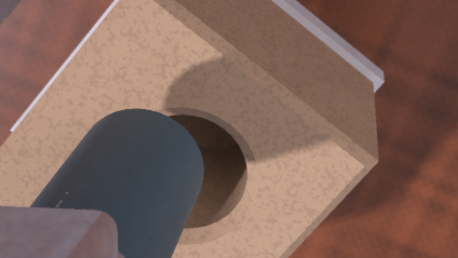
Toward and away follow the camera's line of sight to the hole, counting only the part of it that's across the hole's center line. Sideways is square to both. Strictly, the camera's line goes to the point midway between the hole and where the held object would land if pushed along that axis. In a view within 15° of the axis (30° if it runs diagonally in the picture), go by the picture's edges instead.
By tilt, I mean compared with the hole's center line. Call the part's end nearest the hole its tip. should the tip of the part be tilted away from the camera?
yes
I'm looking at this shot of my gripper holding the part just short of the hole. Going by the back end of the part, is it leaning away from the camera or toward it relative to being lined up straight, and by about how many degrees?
Away from the camera, 1.6°
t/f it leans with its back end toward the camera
false
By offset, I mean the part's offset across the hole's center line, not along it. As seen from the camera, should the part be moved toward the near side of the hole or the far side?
far
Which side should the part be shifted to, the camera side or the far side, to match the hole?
The far side, 5.2 mm.
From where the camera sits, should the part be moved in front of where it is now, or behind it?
behind
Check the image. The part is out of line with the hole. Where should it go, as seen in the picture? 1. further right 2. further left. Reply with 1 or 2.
1
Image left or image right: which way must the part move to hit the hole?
Image right
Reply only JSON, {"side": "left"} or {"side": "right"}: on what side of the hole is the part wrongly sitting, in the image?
{"side": "left"}
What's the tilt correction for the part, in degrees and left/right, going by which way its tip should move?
1.9° left
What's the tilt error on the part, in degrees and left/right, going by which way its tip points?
1.9° right
